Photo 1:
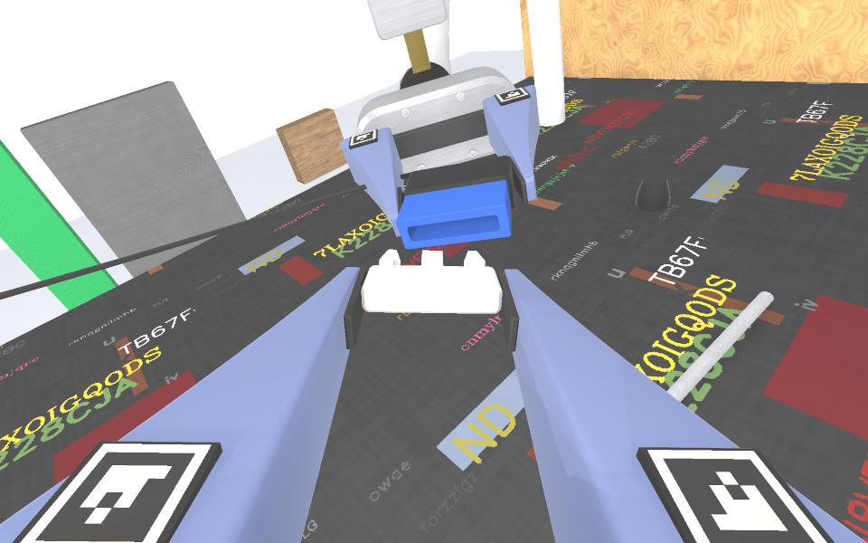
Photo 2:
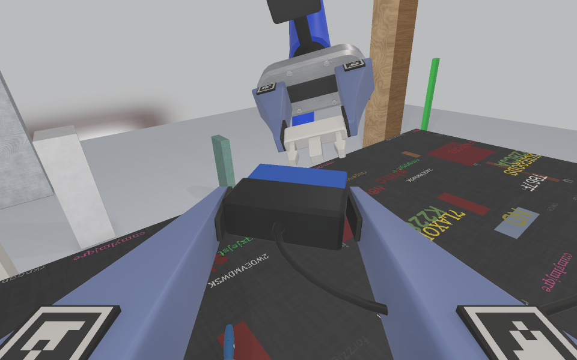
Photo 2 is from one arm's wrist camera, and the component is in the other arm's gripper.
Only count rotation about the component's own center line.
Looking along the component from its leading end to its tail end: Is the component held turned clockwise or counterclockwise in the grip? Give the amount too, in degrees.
0 deg
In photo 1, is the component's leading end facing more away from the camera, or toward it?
away
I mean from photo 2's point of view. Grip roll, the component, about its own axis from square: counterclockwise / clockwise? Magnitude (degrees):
0 deg
